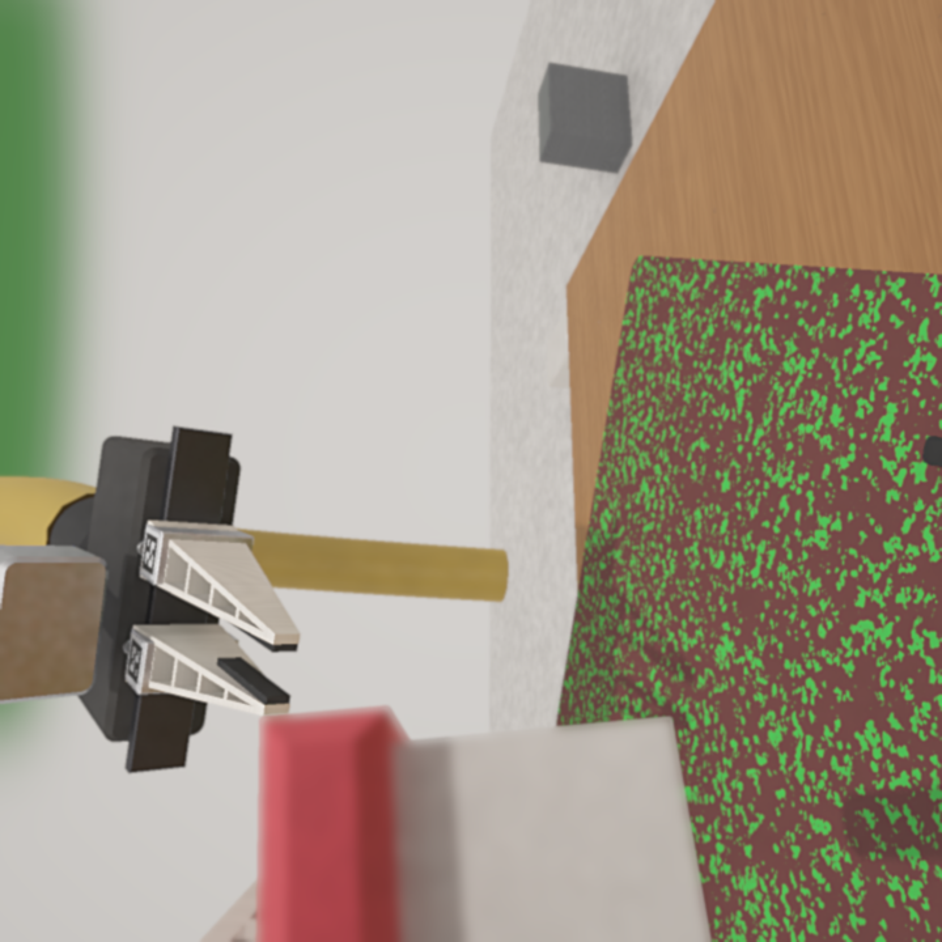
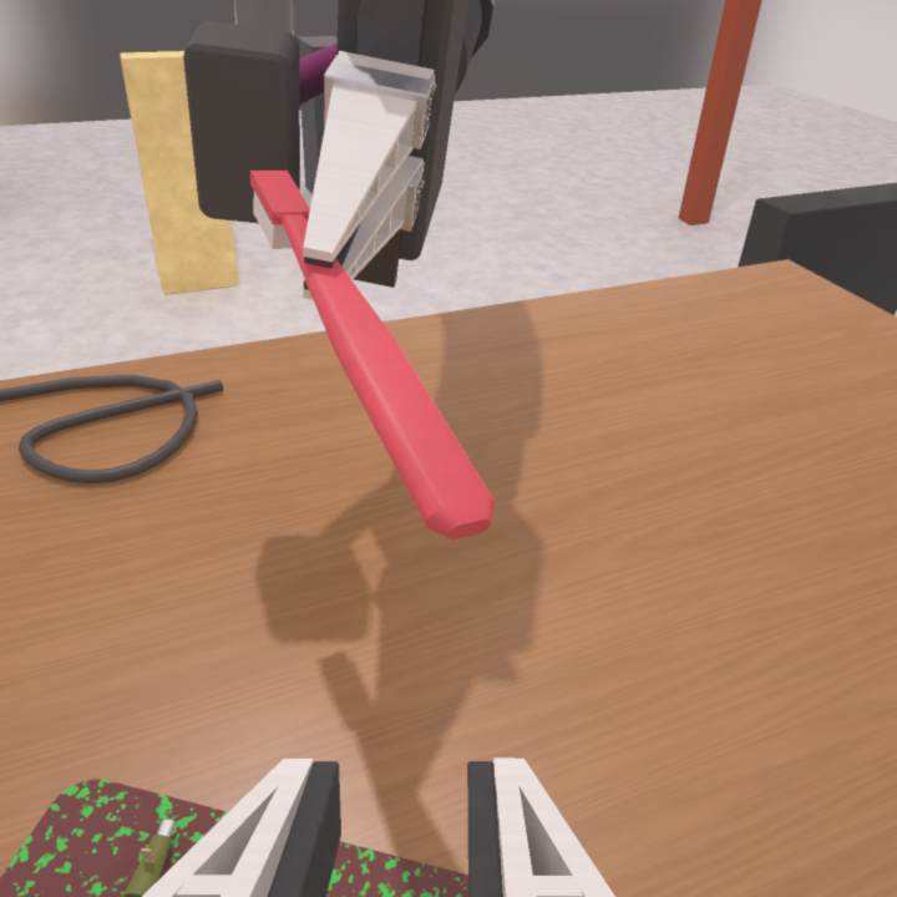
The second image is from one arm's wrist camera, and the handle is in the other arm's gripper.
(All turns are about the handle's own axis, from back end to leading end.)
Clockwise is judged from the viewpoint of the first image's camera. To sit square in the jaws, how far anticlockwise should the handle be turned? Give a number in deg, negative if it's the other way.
-5
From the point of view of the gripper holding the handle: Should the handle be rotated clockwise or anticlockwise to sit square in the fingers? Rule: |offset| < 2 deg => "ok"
Clockwise
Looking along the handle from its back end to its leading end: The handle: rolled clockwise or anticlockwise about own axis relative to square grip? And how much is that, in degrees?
Anticlockwise, 5 deg
